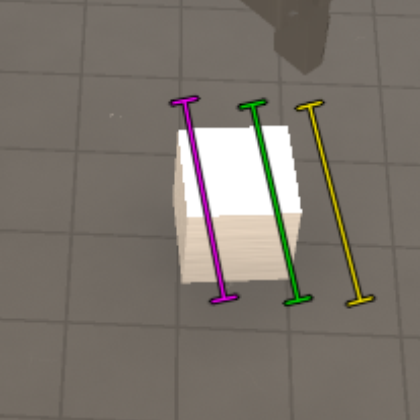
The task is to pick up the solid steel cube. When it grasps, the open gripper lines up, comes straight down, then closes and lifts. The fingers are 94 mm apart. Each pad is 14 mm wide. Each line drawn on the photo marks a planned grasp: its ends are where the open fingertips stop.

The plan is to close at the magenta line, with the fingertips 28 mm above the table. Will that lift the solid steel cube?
Yes.
